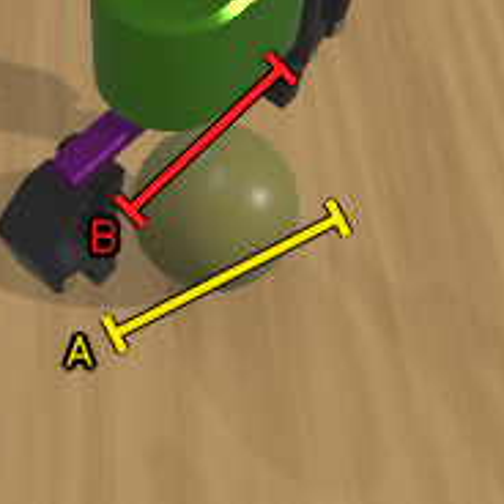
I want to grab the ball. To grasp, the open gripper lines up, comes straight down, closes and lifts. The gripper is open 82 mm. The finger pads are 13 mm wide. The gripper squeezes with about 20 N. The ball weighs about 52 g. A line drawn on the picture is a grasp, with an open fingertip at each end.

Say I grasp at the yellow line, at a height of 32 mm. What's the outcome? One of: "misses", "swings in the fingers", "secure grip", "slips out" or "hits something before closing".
slips out
